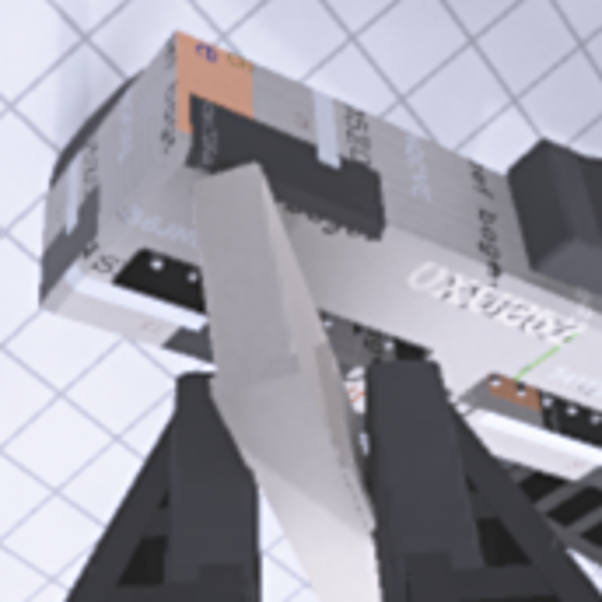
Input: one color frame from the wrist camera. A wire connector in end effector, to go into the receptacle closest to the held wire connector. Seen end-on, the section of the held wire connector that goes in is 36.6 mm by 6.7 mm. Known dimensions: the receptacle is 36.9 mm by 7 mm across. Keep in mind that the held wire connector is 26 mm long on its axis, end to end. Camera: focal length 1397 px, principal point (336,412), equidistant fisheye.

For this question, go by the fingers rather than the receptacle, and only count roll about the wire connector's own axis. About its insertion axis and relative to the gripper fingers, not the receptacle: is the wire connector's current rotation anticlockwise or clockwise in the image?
anticlockwise
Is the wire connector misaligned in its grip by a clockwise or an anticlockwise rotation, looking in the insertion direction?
Anticlockwise
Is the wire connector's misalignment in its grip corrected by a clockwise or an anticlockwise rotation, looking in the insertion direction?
Clockwise
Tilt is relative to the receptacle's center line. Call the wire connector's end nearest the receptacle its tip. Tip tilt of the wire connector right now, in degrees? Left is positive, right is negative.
+5°
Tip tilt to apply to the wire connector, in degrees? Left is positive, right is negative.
-5°
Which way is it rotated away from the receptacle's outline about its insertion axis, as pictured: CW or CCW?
CW
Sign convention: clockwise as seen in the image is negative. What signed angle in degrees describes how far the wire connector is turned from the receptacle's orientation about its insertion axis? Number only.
-42
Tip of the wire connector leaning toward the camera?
No
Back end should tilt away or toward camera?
away
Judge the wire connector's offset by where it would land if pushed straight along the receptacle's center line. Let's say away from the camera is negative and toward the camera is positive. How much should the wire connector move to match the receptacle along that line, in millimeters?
-6.4 mm
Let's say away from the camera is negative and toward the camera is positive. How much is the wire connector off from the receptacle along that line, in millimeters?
+6.4 mm
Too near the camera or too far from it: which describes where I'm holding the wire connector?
Too near the camera.
